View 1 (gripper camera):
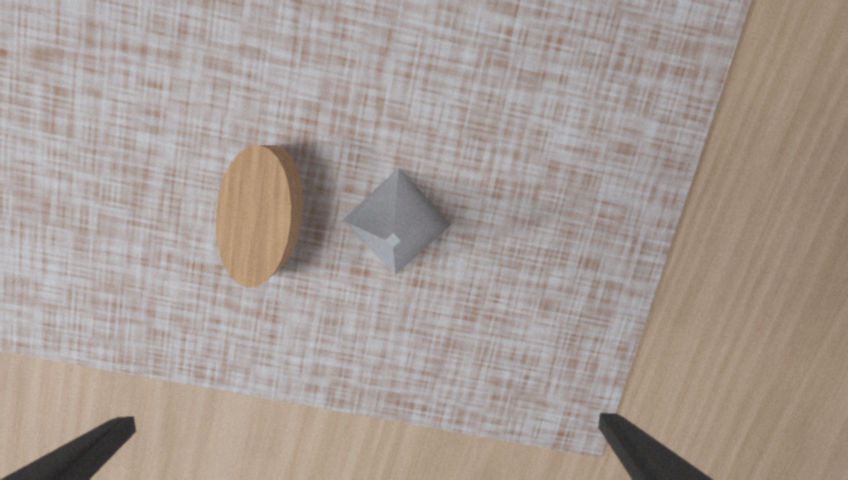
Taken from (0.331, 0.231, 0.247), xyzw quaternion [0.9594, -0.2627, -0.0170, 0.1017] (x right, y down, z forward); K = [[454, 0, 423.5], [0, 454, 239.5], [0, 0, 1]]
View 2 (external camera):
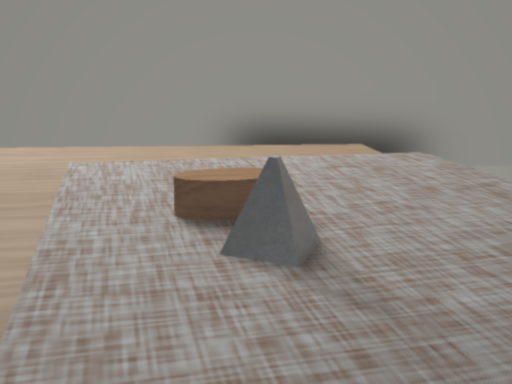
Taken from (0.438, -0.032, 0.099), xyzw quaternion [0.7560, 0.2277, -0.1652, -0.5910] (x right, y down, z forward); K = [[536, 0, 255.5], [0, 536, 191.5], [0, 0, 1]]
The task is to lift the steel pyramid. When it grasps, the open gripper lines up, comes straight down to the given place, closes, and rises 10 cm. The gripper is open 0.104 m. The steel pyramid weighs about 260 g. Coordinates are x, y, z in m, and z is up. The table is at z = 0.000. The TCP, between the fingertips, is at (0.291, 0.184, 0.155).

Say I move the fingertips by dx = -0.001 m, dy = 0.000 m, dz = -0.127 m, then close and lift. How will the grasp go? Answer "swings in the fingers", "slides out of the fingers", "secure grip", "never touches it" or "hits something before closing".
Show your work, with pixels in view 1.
Open fingertips: (288, 271) and (497, 271)
Their height above the table: 0.028 m
Way in: clear.
Between the pads: nothing. They close 0.004 m to the side of it.
Answer: never touches it
